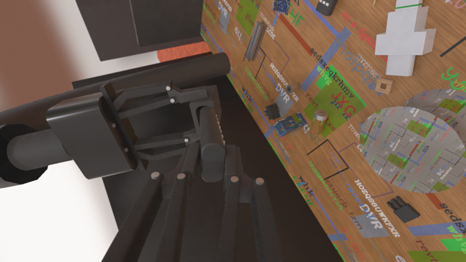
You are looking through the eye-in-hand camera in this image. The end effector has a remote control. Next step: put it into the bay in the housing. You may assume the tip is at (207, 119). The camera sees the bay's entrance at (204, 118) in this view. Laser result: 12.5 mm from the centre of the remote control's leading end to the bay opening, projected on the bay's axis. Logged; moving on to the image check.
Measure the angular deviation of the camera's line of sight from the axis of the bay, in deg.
27°

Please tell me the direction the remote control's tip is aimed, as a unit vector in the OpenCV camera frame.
[-0.15, -0.34, 0.93]

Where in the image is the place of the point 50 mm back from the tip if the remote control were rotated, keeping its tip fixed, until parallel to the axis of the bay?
(201, 143)

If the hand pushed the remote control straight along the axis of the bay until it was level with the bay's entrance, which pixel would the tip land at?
(208, 114)

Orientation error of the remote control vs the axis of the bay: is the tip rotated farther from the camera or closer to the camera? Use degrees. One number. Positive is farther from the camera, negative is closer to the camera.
11

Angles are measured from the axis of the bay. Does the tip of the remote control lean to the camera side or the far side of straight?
It leans to the far side, by 11°.

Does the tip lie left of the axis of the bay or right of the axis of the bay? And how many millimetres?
right, 3.3 mm

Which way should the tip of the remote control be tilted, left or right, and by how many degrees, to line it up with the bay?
Right, 6 degrees

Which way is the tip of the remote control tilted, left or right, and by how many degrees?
Left, 6 degrees

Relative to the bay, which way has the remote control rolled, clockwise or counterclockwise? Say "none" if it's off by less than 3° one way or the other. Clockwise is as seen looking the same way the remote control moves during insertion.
clockwise

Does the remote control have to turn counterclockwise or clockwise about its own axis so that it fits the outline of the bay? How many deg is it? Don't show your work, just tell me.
counterclockwise, 12°

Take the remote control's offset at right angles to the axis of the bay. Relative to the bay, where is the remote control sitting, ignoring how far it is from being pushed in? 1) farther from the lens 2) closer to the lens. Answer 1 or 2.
2
